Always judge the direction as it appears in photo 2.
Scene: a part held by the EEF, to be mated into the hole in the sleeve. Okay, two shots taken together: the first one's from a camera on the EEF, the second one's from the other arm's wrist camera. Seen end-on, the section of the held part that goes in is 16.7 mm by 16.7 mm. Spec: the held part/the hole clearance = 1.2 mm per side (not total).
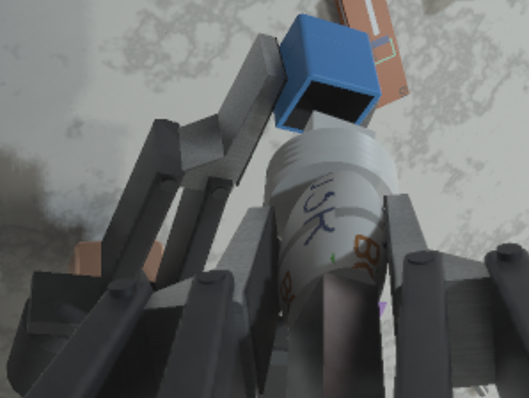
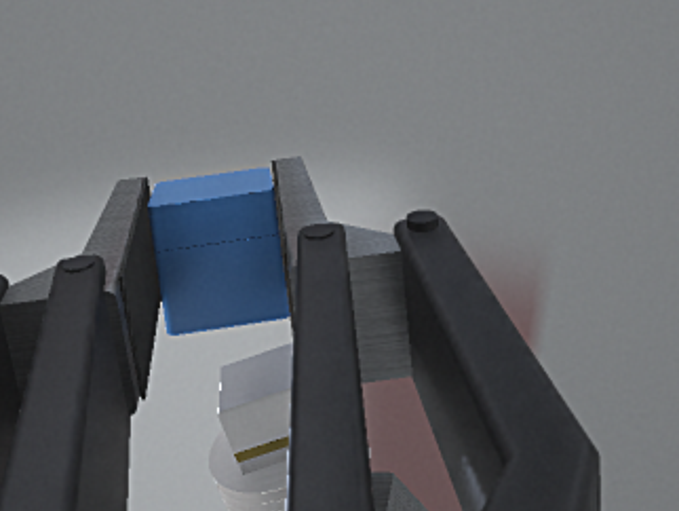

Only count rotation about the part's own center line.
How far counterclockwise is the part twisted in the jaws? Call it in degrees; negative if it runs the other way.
+28
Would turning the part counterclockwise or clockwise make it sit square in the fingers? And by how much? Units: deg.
28° clockwise
